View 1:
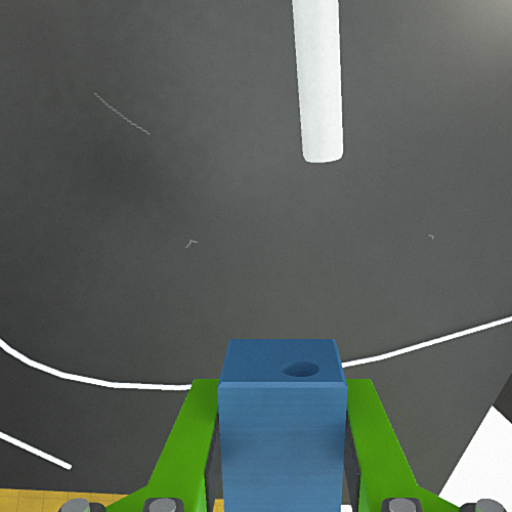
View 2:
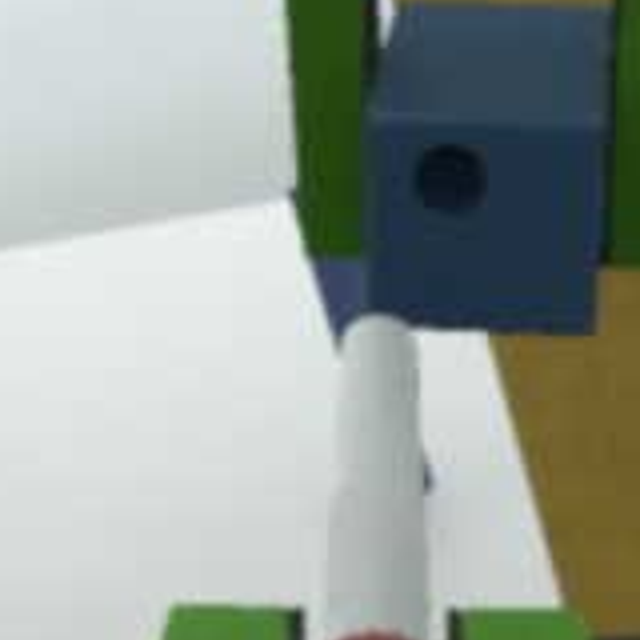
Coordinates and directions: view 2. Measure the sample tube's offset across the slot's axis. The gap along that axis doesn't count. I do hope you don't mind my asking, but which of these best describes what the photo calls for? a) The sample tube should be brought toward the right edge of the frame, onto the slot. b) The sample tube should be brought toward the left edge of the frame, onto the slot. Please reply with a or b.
a
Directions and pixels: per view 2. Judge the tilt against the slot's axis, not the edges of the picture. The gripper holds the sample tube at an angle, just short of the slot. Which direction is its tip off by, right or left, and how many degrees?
Left, 4 degrees
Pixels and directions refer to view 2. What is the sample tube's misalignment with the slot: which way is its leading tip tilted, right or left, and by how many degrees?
Left, 4 degrees
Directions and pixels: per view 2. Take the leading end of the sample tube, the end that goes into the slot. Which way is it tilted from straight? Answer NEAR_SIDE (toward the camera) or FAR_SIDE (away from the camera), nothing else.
FAR_SIDE
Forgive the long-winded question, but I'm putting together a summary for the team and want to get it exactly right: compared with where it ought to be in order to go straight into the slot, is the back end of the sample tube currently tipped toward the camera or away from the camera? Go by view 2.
Toward
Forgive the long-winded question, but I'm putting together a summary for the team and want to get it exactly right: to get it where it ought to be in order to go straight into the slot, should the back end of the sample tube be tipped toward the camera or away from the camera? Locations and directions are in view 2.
Away
